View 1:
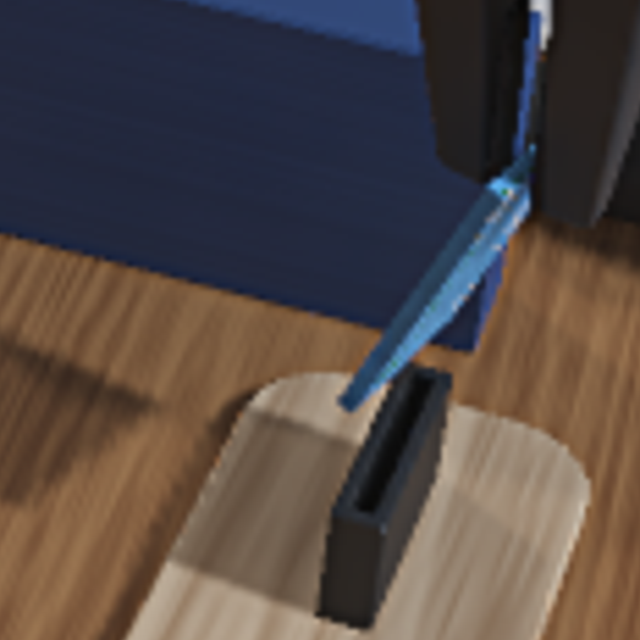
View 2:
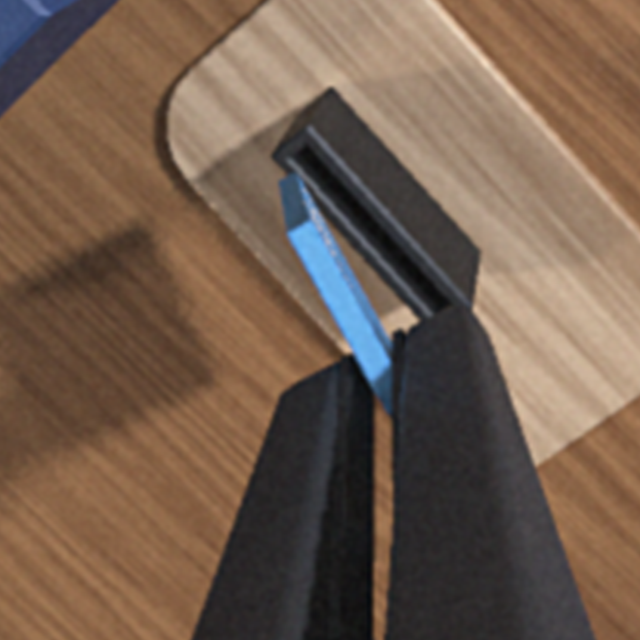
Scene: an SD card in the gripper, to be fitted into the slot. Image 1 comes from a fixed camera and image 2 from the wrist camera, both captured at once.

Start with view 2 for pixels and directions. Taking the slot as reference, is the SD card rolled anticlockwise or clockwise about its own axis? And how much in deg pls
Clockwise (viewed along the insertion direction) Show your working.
Across its leading end, its midline runs from [334, 282] to [352, 271]
Matched to the slot, that would run from [335, 284] to [350, 269]
So it's rolled about 12° clockwise
Answer: 12° clockwise

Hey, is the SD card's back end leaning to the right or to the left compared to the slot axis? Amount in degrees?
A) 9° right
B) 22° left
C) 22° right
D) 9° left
A

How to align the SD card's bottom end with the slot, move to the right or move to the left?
right

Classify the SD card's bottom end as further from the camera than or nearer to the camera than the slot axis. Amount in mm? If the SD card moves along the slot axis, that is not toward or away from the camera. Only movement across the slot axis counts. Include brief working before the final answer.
View 2: leading end at [343, 276], slot at [371, 233]
View 1: leading end at [393, 360], slot at [394, 439]
Let g be the gap along the axis, d the offset away from view 2's camera, and s the offset to the right in view 2
s ≈ -1.2 mm
In view 2 it looks 5.1 mm out along the axis: 0.46 g + 0.89 d + 0.01 s = 5.1
In view 1 it looks 7.9 mm out along the axis: 0.79 g - 0.19 d - 0.58 s = 7.9
Solving: g = 9.3 mm, d = 0.9 mm
Answer: 0.9 mm further

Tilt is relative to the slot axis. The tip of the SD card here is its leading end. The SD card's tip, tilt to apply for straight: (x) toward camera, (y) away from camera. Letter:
x

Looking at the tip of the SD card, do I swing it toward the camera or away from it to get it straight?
Toward
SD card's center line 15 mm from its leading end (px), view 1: [463, 262]
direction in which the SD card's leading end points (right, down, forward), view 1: [-0.47, 0.76, 0.45]
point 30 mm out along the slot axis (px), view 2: [314, 388]
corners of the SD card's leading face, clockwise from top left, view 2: [277, 181], [295, 170], [408, 372], [391, 383]
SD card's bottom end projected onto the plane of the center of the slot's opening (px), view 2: [358, 236]
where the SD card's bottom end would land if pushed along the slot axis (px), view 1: [383, 432]
